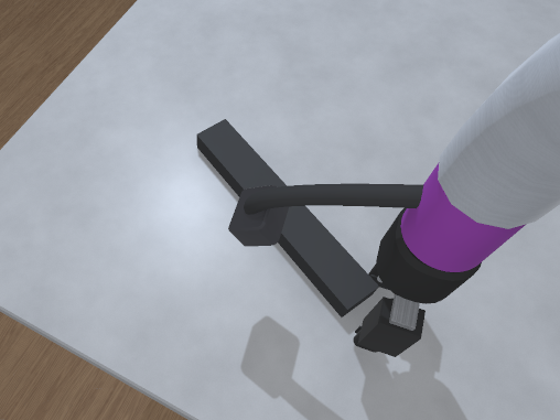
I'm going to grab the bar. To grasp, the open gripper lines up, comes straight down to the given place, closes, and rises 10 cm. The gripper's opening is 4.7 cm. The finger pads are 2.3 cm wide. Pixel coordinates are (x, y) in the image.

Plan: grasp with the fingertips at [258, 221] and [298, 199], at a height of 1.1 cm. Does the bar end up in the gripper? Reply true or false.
true
